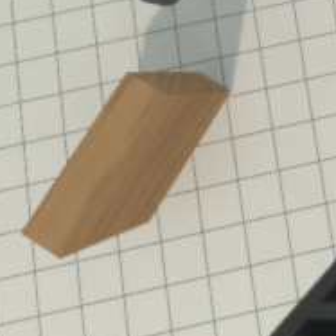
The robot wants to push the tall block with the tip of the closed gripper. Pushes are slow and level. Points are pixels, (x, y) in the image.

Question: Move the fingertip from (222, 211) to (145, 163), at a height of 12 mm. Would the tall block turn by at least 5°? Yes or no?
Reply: Yes

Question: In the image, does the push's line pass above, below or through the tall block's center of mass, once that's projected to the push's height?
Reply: Below it

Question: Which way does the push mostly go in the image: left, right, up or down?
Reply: left
